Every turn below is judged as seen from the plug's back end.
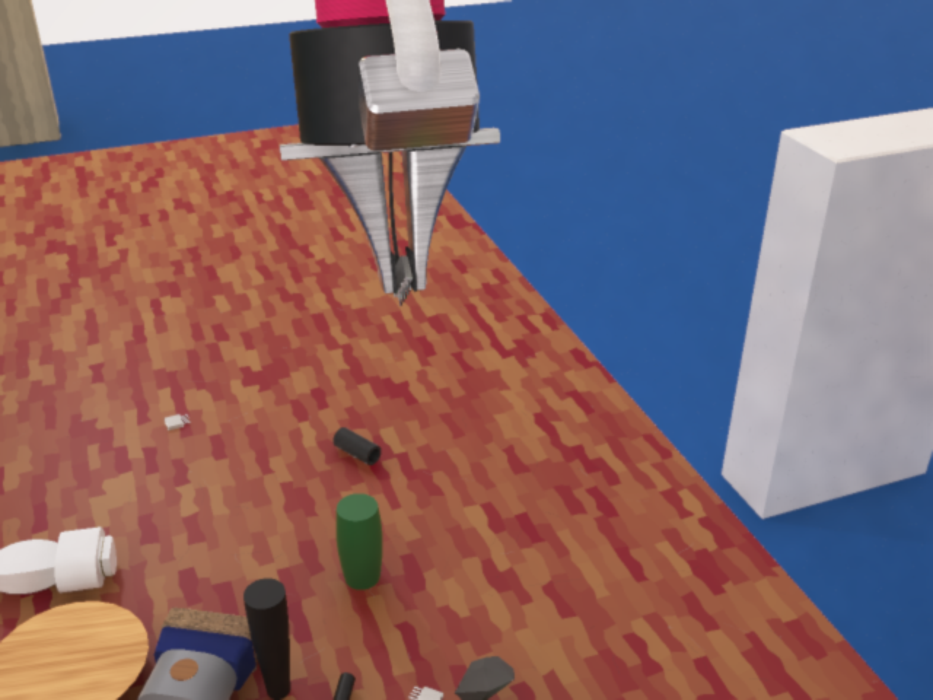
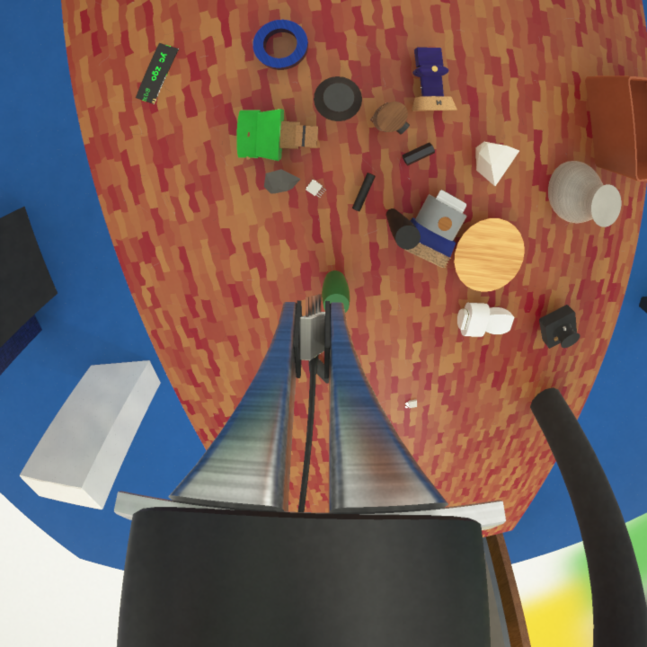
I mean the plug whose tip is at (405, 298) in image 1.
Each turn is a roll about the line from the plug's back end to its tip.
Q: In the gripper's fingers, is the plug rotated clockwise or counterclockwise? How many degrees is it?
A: counterclockwise, 20 deg

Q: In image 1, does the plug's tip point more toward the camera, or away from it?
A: toward
